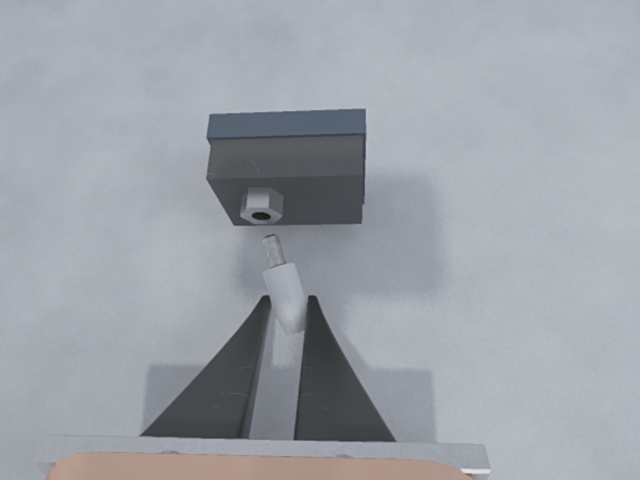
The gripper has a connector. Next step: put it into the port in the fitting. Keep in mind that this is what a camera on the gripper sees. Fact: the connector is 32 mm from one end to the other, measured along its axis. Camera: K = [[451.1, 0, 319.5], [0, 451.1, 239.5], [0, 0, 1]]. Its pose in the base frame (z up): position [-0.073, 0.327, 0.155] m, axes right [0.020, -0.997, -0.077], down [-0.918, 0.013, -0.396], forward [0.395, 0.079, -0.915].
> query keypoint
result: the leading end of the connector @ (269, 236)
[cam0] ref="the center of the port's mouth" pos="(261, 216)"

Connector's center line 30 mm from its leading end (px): (295, 326)
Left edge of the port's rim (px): (251, 215)
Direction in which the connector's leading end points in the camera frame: [-0.29, -0.94, 0.19]
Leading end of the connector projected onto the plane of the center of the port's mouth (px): (269, 229)
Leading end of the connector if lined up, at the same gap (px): (260, 223)
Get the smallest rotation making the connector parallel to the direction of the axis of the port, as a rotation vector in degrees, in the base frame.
[0, 13, -17]
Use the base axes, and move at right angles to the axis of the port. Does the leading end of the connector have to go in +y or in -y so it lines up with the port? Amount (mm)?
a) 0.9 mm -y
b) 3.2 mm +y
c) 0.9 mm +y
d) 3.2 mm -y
c
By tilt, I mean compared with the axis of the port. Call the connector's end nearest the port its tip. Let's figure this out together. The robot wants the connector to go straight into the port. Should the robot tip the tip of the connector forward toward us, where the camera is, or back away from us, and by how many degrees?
Back away from us, 9 degrees.
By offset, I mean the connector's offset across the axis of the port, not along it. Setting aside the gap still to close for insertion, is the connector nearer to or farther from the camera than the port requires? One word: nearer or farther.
farther
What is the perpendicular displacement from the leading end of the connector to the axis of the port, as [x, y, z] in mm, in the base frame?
[0.0, 0.9, 9.8]
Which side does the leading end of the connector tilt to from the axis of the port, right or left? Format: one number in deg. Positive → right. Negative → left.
-20
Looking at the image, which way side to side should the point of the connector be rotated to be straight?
Right
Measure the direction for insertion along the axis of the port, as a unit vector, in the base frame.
[1.00, 0.00, 0.00]
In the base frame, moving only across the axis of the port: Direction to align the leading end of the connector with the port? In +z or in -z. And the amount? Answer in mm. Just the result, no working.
+z, 9.8 mm
